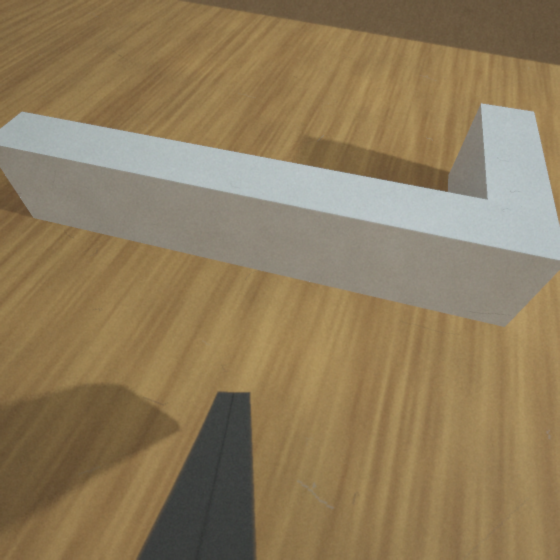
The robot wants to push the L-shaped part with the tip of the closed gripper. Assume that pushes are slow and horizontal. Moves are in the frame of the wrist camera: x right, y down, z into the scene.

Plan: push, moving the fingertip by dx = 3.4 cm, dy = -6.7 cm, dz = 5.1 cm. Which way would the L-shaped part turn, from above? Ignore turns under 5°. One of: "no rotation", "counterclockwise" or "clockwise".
counterclockwise

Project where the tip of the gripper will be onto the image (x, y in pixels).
(344, 178)
